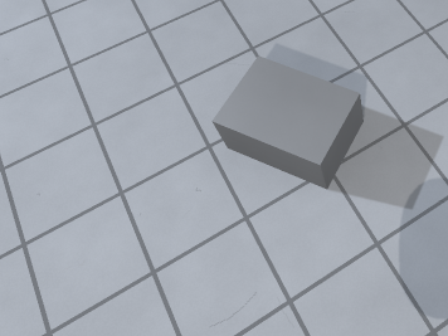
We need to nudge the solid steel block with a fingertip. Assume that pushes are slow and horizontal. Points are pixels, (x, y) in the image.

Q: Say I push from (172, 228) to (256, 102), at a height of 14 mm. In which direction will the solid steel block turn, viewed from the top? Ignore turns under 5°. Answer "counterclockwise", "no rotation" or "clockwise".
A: clockwise

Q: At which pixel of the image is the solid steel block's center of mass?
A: (292, 121)

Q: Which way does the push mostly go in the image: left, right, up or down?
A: up
